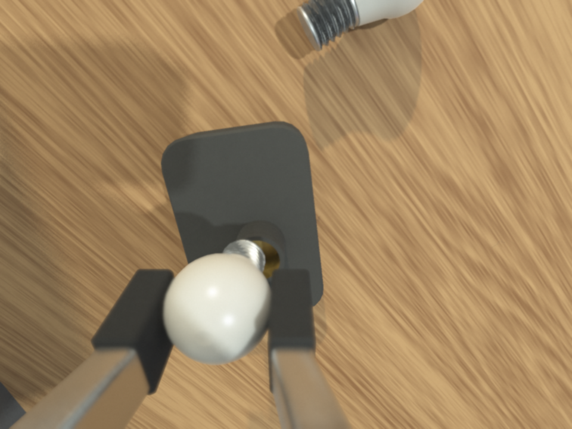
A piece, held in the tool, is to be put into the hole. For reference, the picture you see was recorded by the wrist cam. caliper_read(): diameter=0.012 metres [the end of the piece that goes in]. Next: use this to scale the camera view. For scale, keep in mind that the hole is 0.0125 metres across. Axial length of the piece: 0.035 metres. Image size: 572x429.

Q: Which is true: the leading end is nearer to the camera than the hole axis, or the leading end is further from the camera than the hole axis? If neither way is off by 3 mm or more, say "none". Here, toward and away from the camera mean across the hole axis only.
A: none

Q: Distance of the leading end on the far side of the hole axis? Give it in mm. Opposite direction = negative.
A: -0.6

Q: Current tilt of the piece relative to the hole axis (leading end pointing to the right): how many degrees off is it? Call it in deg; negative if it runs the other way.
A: 4.3

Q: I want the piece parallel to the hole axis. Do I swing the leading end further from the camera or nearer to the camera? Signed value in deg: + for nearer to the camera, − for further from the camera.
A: 7.1
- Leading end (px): (243, 259)
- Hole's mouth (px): (257, 260)
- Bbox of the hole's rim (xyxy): [235, 240, 280, 280]
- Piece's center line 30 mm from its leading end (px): (213, 321)
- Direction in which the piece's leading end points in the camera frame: [0.05, -0.23, 0.97]
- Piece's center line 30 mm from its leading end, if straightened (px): (221, 340)
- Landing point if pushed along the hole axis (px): (244, 256)
